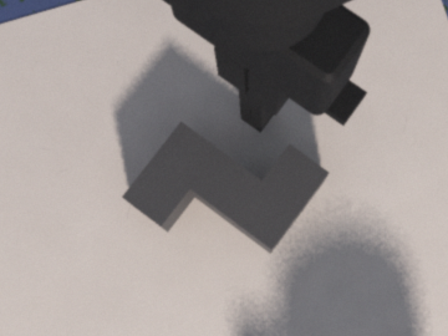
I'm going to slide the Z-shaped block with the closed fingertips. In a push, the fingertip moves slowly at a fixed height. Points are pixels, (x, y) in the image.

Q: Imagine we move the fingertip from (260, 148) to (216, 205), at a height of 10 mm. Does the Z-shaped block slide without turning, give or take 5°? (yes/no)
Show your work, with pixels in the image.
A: In the image, it goes mostly down.
The center of mass is at (226, 189).
The push's line passes through the center of mass.
Pushing down, through the center of mass, slides it with almost no turn.
Answer: yes
